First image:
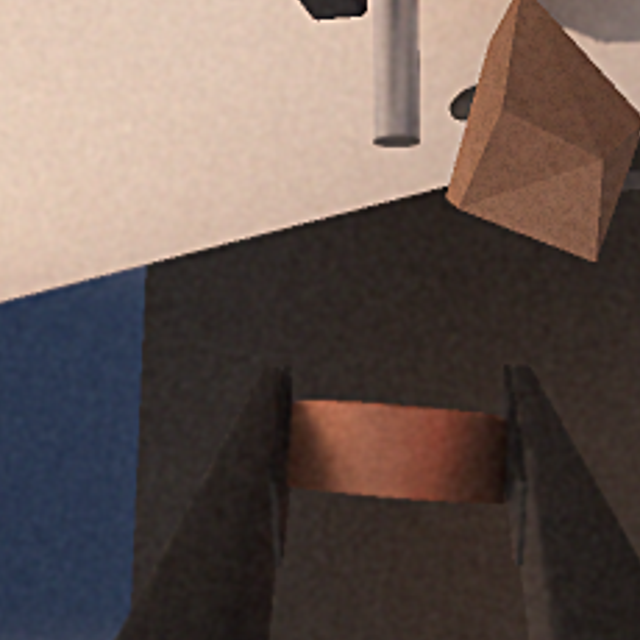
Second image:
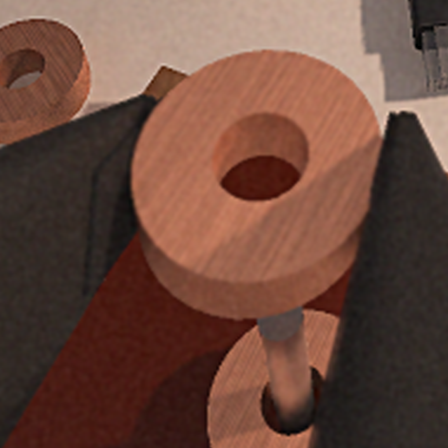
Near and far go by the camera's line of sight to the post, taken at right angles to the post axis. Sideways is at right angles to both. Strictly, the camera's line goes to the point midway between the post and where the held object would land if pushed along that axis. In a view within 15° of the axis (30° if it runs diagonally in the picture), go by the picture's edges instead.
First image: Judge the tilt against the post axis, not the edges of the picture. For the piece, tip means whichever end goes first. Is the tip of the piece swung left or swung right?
It's swung right.
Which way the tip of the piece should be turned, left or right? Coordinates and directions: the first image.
It should be turned to the left.
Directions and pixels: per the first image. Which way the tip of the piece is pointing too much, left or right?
It points too much to the right.
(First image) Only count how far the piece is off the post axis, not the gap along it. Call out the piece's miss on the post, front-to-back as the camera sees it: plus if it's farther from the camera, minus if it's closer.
+0.7 mm
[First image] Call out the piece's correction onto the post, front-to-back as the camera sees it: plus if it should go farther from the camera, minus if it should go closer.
-0.7 mm
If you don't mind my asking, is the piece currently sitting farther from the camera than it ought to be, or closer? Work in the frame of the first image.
farther
